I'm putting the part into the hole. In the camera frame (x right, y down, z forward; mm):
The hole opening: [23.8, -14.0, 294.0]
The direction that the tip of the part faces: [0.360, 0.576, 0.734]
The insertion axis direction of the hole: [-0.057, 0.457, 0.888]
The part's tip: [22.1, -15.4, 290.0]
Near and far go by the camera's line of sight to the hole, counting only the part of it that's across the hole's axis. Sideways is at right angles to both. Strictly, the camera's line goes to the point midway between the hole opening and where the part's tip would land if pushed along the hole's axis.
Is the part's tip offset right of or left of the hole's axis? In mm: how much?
left, 1.7 mm

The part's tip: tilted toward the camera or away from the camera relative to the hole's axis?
toward

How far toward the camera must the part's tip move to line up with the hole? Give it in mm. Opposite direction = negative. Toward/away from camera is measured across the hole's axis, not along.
-1.0

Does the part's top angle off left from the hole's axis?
yes
